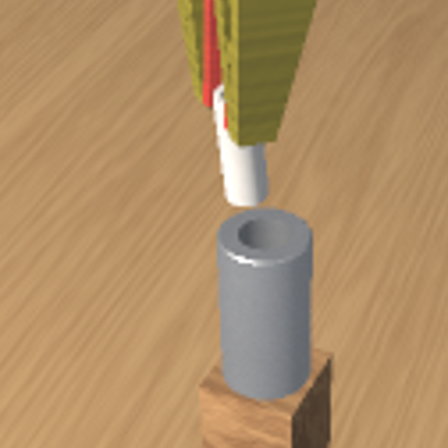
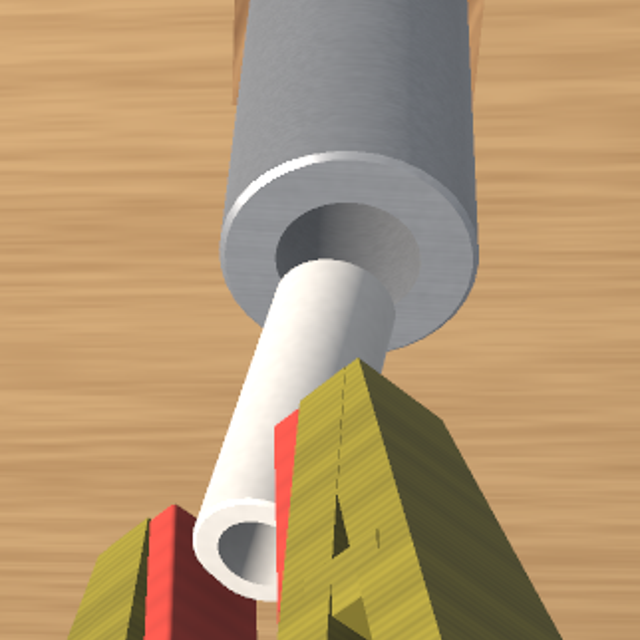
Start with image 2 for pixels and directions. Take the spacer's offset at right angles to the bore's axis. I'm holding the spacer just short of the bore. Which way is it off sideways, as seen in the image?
Left.
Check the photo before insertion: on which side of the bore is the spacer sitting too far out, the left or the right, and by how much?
The left, 0.7 mm
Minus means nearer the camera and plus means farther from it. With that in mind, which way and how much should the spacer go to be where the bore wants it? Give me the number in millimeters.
+2.9 mm
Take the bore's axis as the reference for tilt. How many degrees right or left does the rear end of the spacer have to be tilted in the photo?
9° right.
